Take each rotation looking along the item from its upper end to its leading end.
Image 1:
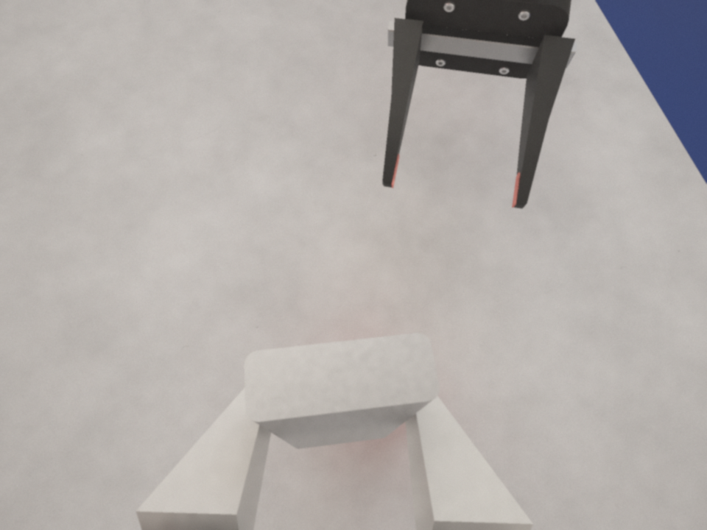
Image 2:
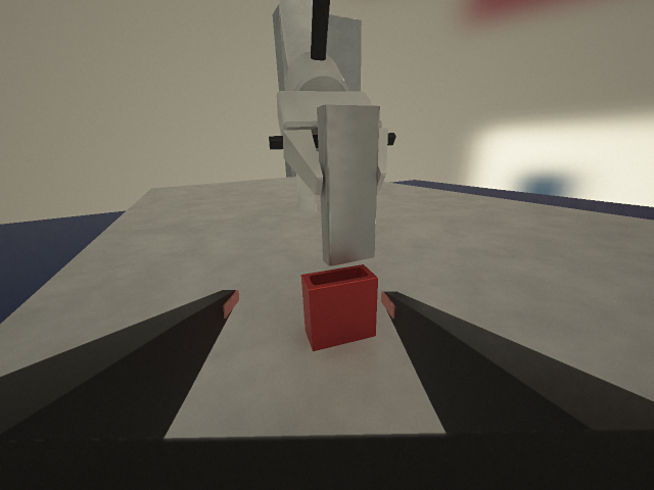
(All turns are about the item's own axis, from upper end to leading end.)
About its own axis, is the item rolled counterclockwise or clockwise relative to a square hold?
counterclockwise

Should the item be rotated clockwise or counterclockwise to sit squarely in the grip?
clockwise
